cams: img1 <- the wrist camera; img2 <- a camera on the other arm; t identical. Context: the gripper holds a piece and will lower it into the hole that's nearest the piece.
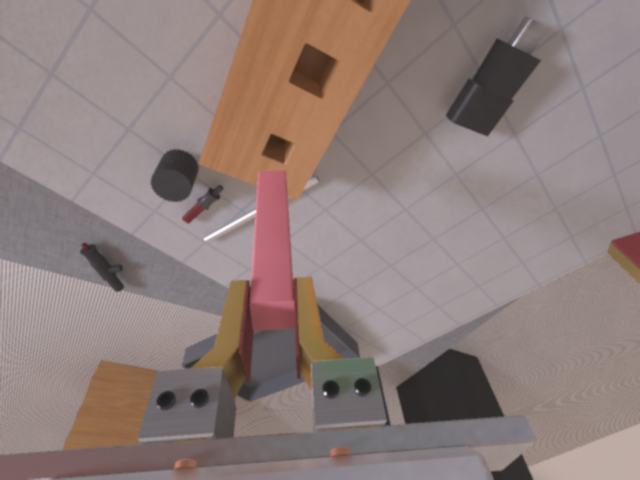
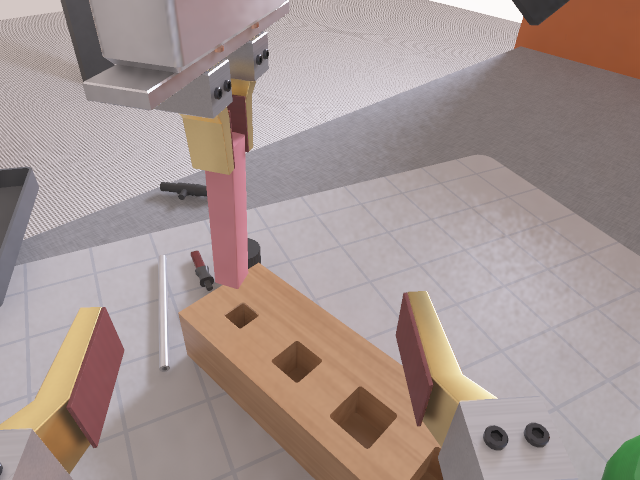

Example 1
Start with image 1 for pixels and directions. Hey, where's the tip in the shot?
[272, 182]
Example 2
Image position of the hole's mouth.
[278, 149]
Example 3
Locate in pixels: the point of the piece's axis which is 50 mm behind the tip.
[273, 241]
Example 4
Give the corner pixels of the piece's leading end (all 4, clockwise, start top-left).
[258, 170], [286, 170], [286, 194], [260, 194]
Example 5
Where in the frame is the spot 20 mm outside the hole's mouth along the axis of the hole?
[277, 166]
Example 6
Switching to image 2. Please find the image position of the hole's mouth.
[241, 315]
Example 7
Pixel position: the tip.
[231, 277]
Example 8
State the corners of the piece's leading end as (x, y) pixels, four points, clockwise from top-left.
[226, 265], [248, 272], [238, 289], [214, 282]
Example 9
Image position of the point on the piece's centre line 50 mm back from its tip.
[227, 208]
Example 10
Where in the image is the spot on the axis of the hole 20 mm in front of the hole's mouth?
[239, 292]
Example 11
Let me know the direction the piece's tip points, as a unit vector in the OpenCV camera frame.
[-0.08, 0.75, 0.66]
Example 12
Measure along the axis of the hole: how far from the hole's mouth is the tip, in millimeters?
27.5 mm
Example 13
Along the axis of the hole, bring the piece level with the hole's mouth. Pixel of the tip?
[235, 309]
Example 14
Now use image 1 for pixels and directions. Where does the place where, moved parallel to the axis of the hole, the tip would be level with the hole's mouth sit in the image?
[273, 158]
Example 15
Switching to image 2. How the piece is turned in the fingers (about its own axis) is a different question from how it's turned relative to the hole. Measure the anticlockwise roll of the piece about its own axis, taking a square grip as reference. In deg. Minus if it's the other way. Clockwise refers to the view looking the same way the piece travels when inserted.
-2
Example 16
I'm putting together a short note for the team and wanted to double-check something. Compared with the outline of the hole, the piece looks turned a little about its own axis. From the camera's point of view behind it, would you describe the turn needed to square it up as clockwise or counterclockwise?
Clockwise
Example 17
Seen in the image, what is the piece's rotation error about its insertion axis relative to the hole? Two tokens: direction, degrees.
anticlockwise 25
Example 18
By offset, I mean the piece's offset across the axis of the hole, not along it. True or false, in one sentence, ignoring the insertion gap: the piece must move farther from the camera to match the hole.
False, it must not move farther from the camera.
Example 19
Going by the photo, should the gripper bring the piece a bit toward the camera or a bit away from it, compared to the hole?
A bit toward the camera, 5.2 mm.
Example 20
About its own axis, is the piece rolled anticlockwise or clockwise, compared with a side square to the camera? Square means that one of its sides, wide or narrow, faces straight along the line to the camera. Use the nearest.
Clockwise
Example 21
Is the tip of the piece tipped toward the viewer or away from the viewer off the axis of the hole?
Away
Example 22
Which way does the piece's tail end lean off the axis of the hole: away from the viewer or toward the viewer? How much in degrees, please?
Toward, 3°
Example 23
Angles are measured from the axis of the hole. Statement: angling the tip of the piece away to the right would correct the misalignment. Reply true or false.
true
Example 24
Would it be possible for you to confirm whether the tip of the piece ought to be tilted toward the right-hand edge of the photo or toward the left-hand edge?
It ought to be tilted toward the right-hand edge.
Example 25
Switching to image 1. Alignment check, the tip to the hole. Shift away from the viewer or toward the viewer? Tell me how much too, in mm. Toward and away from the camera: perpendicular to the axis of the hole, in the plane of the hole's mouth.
Toward, 5.7 mm
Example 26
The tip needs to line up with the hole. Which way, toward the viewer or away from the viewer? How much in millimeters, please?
Toward, 5.7 mm
